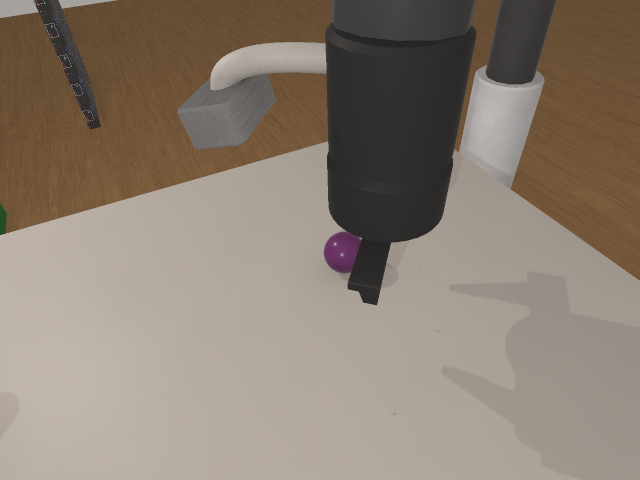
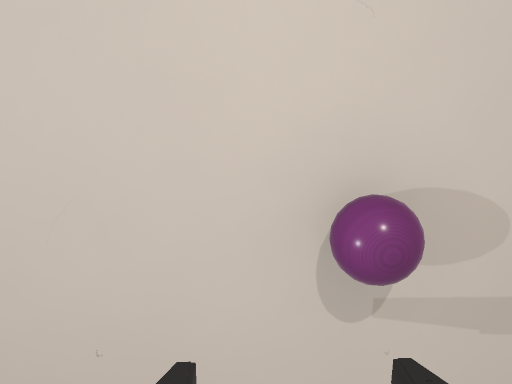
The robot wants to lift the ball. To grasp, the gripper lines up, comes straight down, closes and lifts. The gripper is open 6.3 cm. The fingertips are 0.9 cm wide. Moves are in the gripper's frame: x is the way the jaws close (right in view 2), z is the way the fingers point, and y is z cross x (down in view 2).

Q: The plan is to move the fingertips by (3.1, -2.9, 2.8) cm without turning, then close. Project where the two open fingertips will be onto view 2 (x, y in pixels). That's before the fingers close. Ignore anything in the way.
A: (286, 254) and (451, 252)

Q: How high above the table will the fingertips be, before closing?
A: 1.8 cm

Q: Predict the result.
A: It's held firmly, and lifts cleanly.

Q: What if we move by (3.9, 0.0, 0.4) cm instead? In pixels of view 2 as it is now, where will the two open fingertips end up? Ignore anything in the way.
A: (314, 362) and (500, 359)

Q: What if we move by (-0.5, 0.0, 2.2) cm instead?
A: (189, 334) and (355, 331)

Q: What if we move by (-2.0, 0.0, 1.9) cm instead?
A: (149, 337) and (319, 334)
